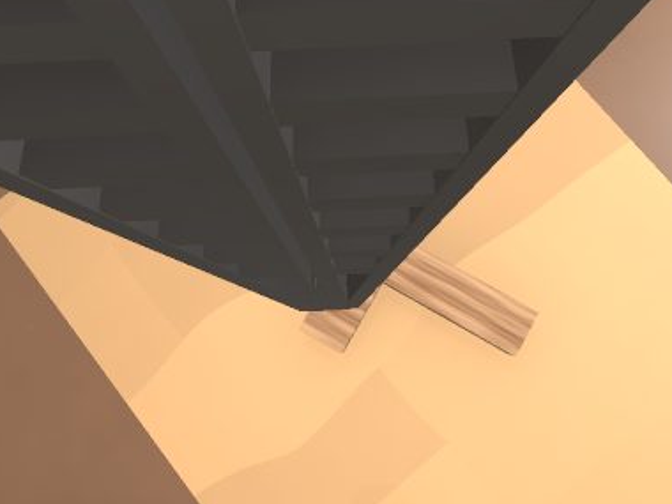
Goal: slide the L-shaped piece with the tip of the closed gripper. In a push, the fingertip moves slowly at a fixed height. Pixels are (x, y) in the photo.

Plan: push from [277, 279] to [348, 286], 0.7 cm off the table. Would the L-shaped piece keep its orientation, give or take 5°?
Yes
